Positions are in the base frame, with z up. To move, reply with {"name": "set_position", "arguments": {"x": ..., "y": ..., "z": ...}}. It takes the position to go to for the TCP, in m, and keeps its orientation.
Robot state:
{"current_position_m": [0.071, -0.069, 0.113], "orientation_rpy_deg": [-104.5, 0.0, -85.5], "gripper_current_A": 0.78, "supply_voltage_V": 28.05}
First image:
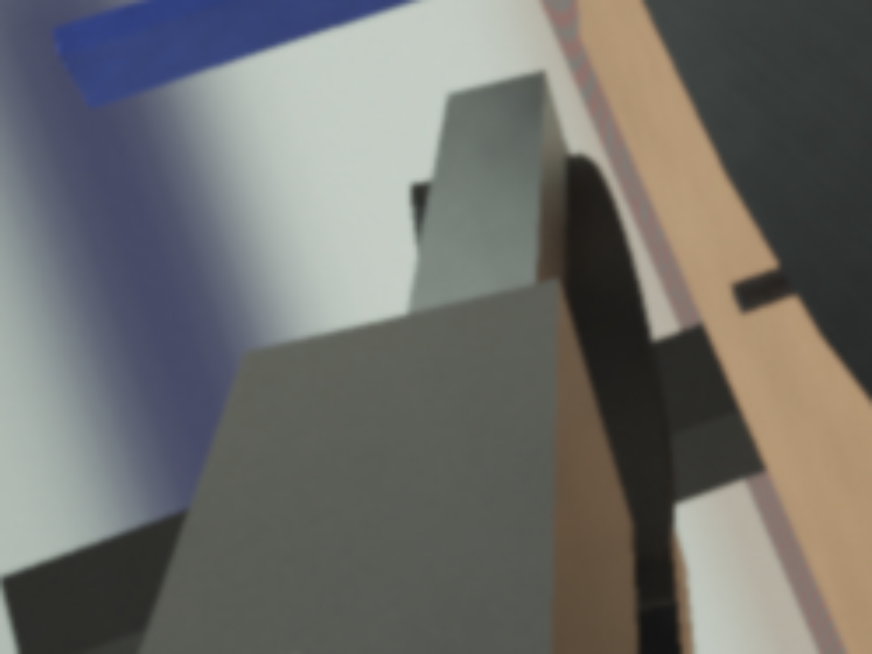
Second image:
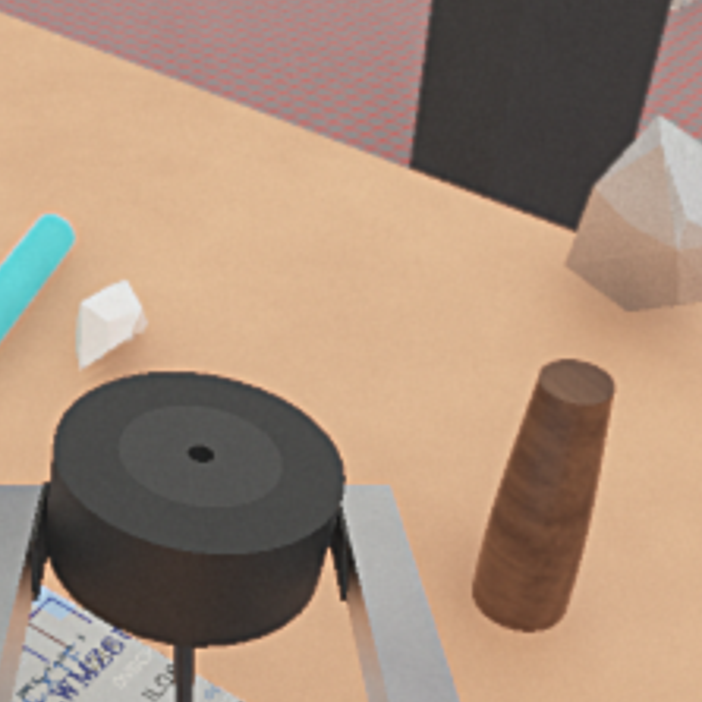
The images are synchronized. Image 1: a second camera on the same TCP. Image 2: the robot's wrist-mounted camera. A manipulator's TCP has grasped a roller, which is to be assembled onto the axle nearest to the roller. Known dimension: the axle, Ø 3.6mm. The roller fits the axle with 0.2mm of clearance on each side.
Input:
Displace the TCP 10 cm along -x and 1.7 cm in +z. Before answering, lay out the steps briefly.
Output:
Now at [0.071, -0.069, 0.113]
Move by [-0.100, 0.000, 0.017]
x: 0.071 - 0.100 = -0.029
y: -0.069 + 0.000 = -0.069
z: 0.113 + 0.017 = 0.130
So: {"name": "set_position", "arguments": {"x": -0.029, "y": -0.069, "z": 0.130}}

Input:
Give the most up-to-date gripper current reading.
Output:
0.78 A
